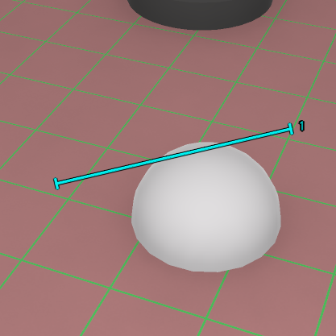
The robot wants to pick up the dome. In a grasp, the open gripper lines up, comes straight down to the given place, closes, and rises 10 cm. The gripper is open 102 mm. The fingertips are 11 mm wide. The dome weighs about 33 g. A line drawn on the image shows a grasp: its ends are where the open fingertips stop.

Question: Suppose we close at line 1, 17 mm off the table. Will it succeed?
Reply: No
